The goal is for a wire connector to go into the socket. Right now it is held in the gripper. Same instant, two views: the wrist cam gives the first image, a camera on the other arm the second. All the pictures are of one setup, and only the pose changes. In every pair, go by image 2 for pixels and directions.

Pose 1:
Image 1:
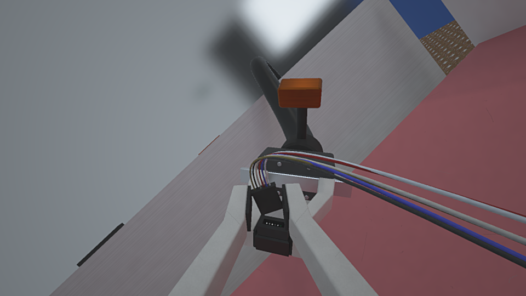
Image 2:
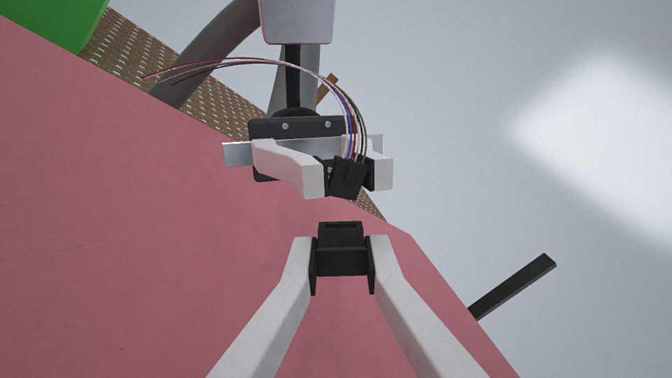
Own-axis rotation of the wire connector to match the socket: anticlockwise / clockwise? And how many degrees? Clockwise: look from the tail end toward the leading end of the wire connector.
Clockwise, 18 deg
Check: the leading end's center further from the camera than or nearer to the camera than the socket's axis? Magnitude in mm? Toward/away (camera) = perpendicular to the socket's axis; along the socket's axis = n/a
Further, 2.1 mm
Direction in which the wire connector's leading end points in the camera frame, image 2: [-0.32, 0.90, 0.30]
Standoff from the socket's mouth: 14.1 mm

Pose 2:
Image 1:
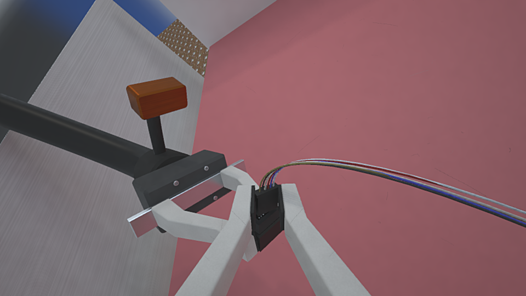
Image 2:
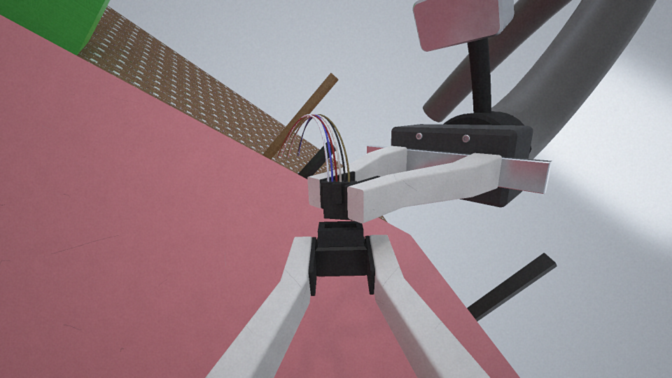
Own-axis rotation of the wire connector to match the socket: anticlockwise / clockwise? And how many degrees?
Anticlockwise, 15 deg
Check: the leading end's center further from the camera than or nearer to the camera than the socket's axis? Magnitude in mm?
Further, 2.1 mm
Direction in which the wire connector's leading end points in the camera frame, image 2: [0.04, 0.97, 0.25]
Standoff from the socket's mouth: 3.1 mm

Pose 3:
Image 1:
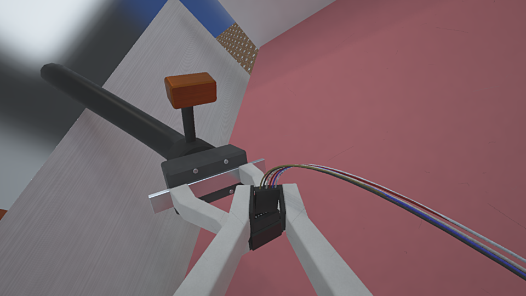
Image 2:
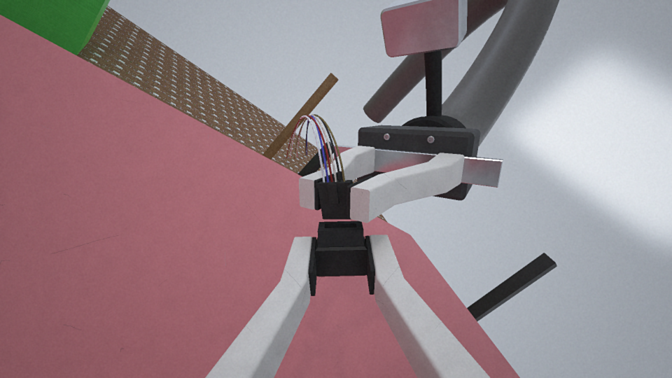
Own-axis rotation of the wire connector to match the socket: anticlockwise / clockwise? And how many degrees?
Anticlockwise, 18 deg
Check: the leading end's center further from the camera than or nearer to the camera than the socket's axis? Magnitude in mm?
Further, 2.3 mm
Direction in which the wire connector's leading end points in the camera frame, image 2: [0.12, 0.96, 0.26]
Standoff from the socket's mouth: 3.1 mm

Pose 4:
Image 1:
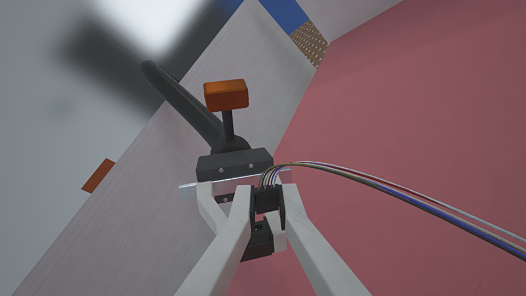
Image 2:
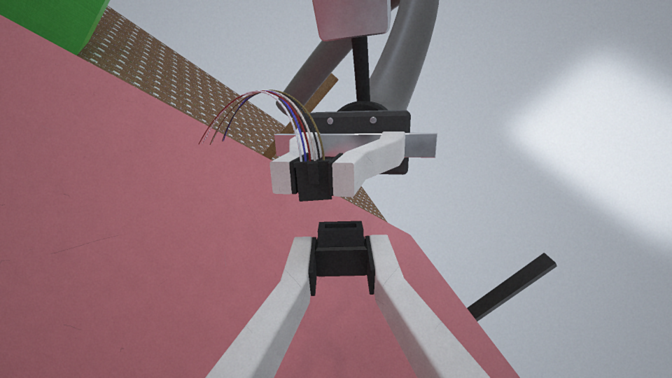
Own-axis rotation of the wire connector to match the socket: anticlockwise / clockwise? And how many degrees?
Clockwise, 3 deg
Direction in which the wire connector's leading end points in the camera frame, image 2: [0.05, 0.95, 0.32]
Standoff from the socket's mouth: 14.0 mm

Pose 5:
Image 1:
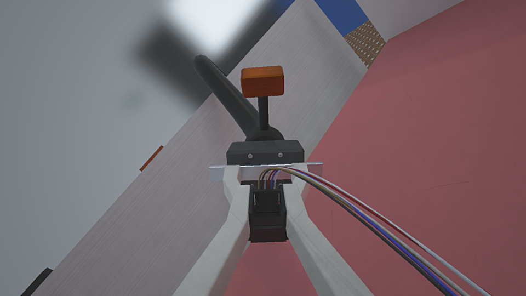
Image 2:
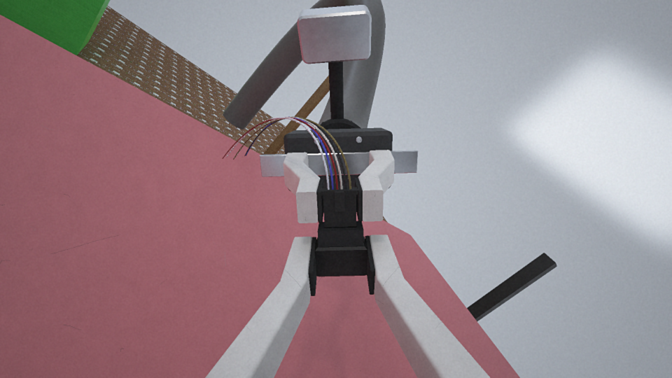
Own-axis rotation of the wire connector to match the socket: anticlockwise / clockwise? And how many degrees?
0 deg
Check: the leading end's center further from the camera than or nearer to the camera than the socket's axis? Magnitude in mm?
0.0 mm
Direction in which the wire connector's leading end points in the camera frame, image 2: [0.03, 0.96, 0.28]
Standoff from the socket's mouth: 0.1 mm

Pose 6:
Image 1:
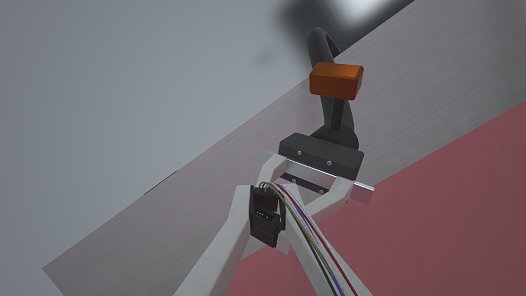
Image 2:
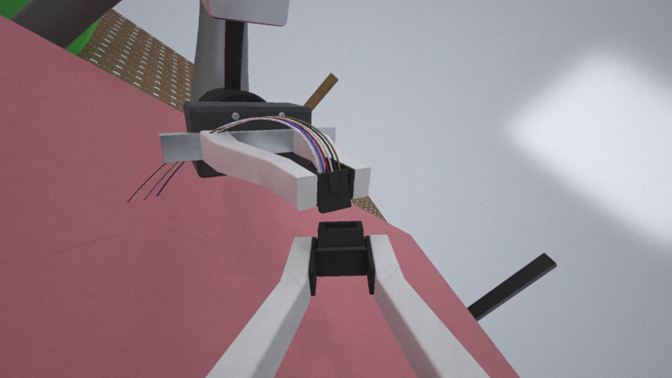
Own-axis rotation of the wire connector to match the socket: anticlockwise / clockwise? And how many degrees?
Clockwise, 23 deg
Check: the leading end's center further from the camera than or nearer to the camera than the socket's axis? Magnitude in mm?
0.0 mm
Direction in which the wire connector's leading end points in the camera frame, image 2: [0.13, 0.98, 0.17]
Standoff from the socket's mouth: 8.3 mm
